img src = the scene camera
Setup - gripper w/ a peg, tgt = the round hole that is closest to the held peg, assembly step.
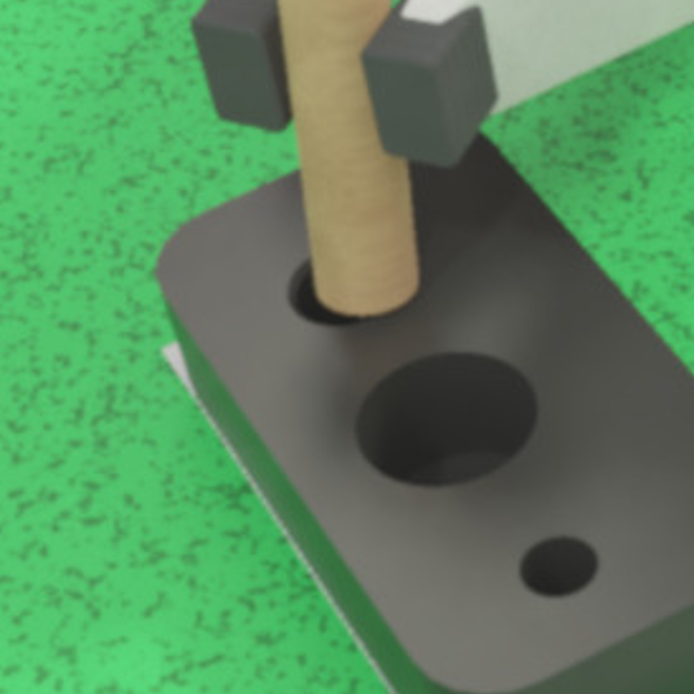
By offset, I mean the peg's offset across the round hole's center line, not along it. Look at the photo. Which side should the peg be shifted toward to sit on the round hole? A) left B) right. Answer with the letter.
A

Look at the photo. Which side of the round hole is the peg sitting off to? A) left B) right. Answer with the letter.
B

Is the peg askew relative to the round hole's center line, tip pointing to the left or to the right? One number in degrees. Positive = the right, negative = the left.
-6.2

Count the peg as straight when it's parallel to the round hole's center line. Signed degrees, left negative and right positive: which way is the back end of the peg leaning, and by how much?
+6.2°

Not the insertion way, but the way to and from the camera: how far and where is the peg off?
2.1 mm too close to the camera

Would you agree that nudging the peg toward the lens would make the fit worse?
Yes

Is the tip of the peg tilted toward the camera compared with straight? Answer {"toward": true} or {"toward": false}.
{"toward": true}

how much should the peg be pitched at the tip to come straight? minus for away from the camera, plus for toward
-6.1°

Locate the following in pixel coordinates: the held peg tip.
[367, 283]

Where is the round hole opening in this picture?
[344, 284]

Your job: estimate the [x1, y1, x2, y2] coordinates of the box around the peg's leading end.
[316, 253, 418, 314]

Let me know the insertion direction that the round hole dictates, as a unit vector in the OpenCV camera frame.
[0.17, 0.66, 0.73]

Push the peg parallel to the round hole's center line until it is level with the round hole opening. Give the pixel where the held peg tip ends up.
[369, 290]
